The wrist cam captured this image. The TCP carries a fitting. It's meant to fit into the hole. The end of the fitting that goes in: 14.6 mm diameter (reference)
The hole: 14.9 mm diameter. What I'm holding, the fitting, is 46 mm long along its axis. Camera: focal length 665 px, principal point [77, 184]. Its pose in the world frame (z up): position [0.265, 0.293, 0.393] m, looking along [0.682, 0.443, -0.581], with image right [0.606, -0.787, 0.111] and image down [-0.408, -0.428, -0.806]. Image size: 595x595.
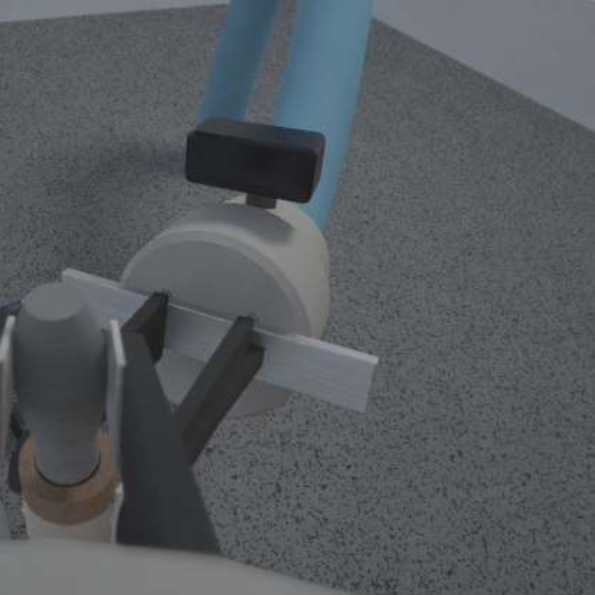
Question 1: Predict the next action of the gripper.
Shift the fitting 5 mm away from the camera. Then guide it straight in.

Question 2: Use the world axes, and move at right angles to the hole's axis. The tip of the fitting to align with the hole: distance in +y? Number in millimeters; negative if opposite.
4

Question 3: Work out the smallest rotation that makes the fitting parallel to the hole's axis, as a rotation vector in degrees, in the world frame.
[0, 0, 0]

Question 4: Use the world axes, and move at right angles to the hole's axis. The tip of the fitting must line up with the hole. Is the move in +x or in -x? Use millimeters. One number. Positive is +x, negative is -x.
4

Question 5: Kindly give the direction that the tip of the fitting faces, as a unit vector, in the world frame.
[0.00, -0.20, -0.98]

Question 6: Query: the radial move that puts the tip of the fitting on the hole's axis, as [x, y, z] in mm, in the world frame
[4.0, 3.5, -0.7]
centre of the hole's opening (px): [67, 458]
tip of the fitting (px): [67, 458]
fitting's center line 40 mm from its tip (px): [56, 323]
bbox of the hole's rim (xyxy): [37, 433, 98, 485]
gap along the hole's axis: 7 mm
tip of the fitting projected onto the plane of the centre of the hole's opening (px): [69, 477]
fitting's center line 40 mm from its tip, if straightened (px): [56, 323]
